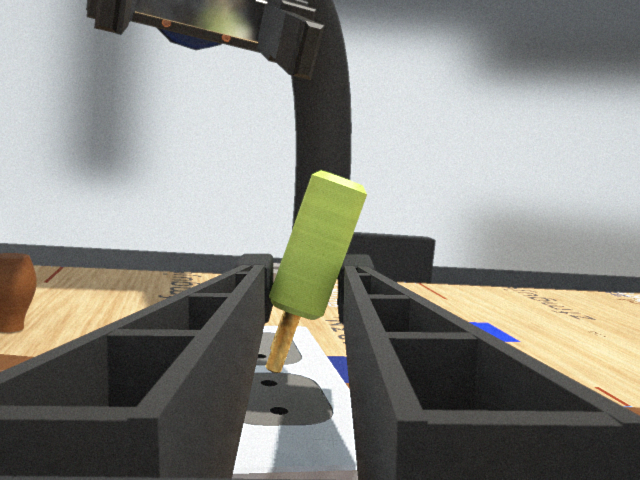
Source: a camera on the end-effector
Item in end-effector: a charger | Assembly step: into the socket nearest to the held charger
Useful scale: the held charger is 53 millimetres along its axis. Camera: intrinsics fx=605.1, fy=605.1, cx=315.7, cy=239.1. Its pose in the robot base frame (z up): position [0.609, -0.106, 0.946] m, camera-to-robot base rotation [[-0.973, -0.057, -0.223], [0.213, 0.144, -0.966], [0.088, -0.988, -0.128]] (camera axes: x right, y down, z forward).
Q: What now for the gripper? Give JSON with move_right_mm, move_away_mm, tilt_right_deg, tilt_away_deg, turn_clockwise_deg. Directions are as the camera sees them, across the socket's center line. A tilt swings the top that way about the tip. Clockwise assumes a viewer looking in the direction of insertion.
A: {"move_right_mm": 0.5, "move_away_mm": -3.8, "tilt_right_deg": -15, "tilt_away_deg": -3, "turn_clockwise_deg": -12}

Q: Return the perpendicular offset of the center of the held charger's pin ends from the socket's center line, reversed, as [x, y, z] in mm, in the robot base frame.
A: [0.2, 3.8, 0.0]

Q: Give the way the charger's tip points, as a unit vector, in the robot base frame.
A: [0.26, 0.01, -0.97]

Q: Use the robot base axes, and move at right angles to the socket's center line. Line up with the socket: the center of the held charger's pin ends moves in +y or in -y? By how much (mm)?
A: +y, 3.8 mm
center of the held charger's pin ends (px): (274, 360)
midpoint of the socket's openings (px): (273, 396)
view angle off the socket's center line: 68 degrees
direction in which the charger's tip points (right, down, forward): [-0.34, 0.94, 0.06]
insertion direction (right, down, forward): [-0.09, 0.99, 0.13]
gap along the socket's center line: 8.7 mm
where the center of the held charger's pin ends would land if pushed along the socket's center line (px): (272, 390)
